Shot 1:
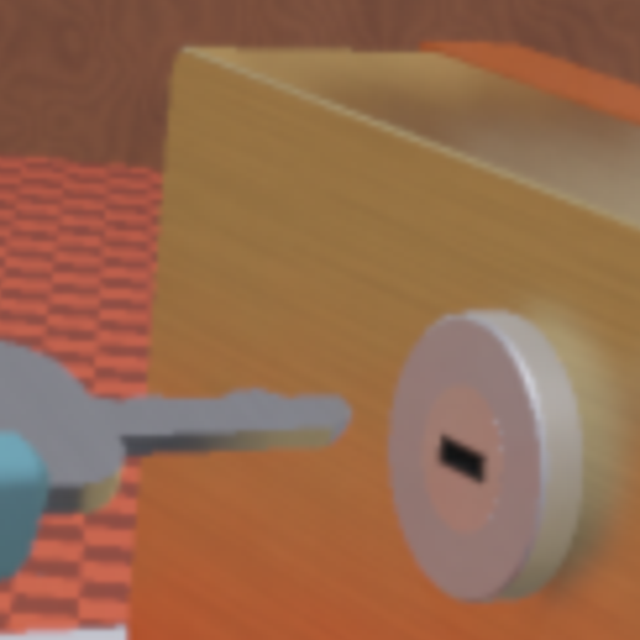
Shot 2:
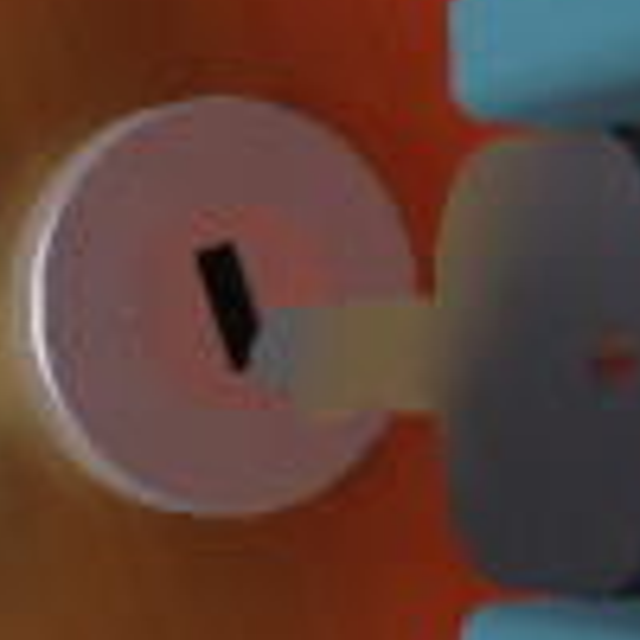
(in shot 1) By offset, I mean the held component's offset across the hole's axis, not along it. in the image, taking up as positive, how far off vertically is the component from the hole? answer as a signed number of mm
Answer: +4.3 mm
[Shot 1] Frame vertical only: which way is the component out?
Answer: Toward the top
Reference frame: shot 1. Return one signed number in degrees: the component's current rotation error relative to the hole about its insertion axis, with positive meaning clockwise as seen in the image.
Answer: 19
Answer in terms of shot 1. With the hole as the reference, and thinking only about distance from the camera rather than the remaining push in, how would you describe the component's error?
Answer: Further from the camera than the target
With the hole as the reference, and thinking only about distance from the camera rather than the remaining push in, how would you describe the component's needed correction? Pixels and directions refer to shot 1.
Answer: Closer to the camera
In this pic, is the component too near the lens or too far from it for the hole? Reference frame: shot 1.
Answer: Too far
